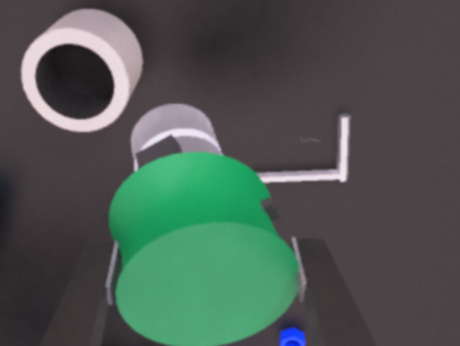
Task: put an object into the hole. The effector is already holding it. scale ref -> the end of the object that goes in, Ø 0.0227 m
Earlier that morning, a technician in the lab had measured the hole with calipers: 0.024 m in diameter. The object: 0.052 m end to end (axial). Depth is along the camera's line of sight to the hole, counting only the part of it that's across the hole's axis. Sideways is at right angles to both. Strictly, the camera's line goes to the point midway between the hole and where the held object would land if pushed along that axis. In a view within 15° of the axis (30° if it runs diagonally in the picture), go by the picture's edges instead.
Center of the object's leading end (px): [171, 136]
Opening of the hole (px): [74, 82]
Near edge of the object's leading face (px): [190, 106]
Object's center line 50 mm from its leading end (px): [208, 282]
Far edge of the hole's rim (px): [60, 114]
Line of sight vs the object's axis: 38°
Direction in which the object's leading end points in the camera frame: [-0.19, -0.63, 0.75]
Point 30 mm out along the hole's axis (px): [40, 126]
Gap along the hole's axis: 15.4 mm
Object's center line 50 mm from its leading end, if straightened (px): [139, 251]
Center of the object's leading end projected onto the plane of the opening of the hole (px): [178, 113]
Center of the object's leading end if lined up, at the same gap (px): [58, 103]
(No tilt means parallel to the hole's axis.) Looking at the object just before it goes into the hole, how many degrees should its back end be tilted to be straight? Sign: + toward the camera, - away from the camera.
+2°
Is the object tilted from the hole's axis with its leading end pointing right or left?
Left
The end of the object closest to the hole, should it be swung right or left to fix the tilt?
It should be swung right.
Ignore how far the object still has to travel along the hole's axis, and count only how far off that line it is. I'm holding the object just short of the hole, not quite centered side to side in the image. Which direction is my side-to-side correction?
Leftward.
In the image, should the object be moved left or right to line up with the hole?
Left
